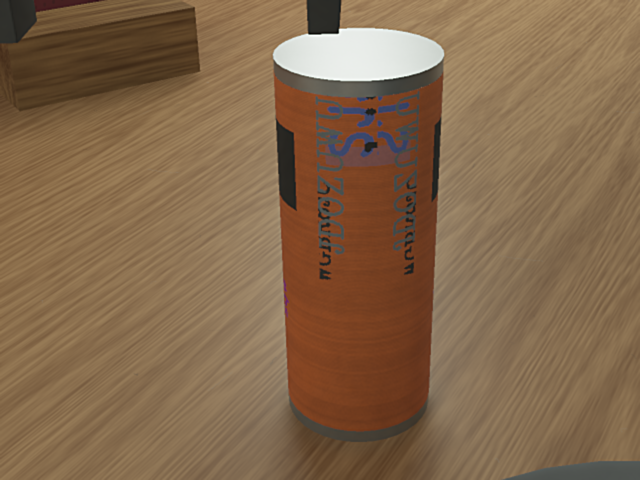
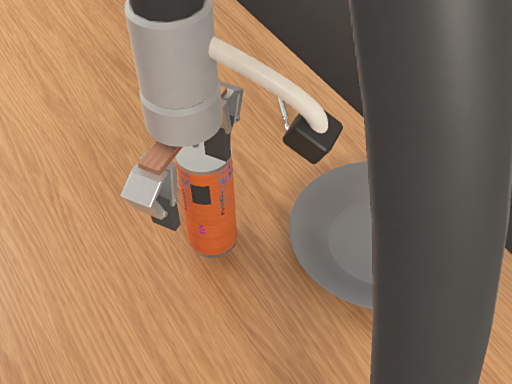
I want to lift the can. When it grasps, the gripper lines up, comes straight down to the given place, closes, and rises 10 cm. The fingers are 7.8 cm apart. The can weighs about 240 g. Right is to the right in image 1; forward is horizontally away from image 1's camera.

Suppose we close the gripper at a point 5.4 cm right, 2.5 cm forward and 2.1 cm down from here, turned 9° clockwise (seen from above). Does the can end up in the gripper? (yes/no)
yes
